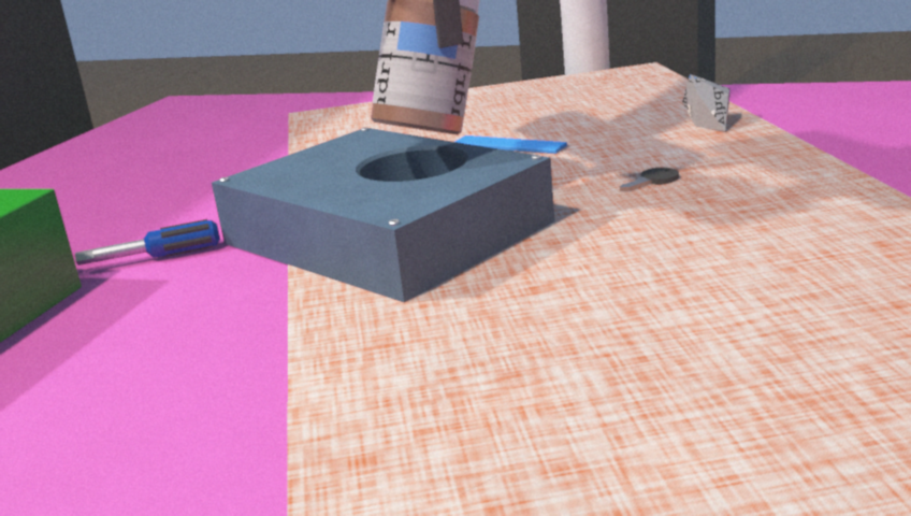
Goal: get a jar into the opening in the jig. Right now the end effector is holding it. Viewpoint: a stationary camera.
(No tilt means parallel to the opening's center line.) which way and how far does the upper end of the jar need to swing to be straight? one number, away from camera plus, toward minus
-16°
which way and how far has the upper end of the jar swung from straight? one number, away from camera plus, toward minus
+16°
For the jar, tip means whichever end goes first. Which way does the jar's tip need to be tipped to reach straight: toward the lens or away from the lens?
Away from the lens, by 16°.
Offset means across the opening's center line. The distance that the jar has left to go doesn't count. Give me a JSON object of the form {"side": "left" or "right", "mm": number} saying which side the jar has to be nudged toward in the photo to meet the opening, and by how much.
{"side": "left", "mm": 4.5}
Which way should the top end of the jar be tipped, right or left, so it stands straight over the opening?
It should be tipped left.
